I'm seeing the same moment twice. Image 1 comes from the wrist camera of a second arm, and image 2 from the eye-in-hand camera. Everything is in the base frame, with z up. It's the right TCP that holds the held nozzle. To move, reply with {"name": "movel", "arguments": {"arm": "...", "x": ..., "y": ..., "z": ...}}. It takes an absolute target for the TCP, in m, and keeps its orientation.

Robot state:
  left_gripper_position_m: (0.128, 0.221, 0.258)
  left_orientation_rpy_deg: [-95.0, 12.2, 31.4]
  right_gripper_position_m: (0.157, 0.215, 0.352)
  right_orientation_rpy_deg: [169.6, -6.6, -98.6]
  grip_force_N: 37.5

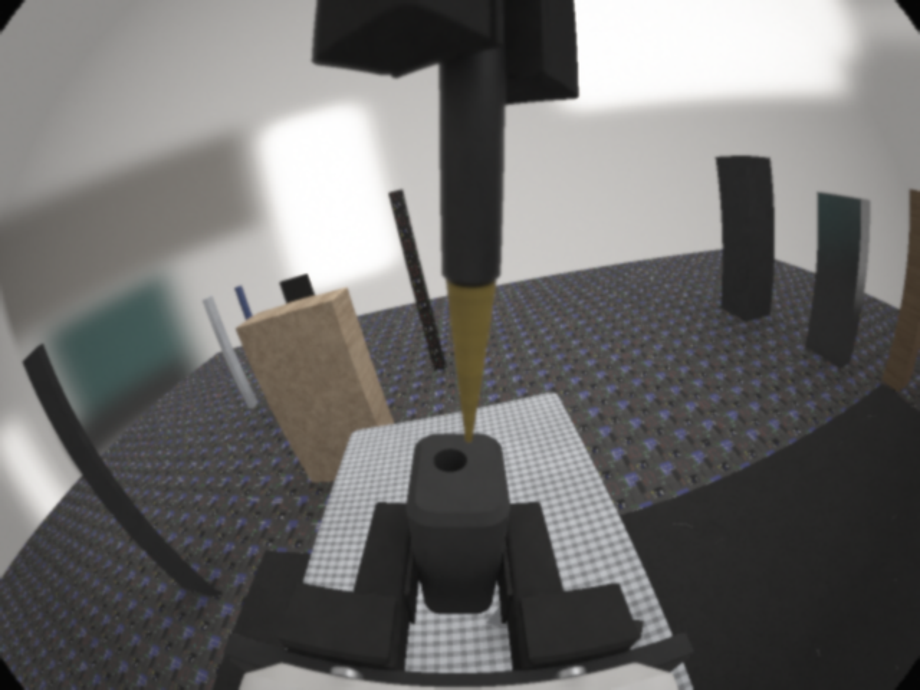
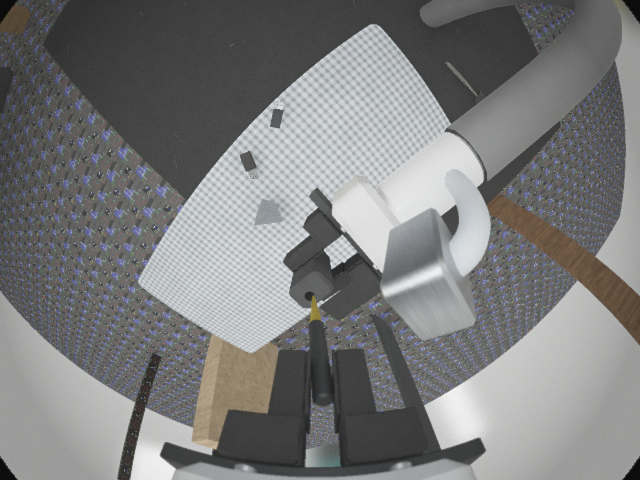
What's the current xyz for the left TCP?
(0.128, 0.221, 0.258)
